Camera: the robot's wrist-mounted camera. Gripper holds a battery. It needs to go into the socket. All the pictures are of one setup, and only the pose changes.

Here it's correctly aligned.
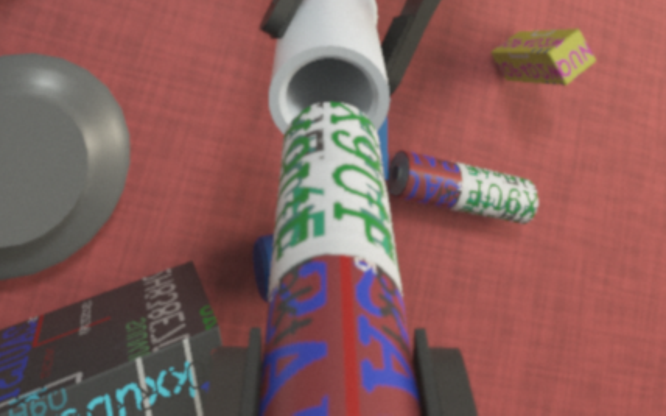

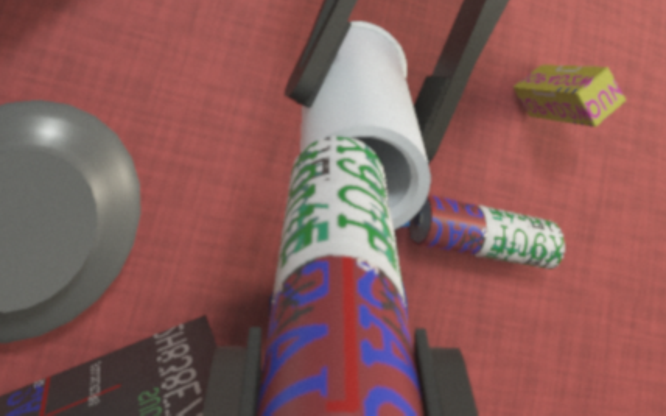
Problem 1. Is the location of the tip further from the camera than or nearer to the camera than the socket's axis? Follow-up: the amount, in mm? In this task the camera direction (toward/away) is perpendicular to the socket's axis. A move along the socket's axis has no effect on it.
nearer, 3 mm
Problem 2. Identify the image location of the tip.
[337, 180]
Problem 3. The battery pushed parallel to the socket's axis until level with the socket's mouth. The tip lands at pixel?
[336, 173]
